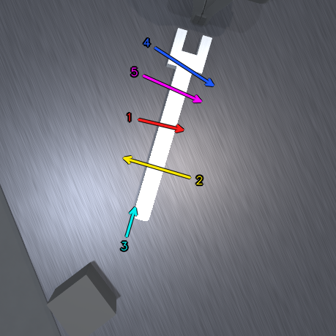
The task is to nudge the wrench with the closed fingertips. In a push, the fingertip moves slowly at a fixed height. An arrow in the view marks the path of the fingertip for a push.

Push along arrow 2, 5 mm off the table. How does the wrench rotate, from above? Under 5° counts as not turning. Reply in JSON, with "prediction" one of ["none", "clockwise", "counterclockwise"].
{"prediction": "clockwise"}
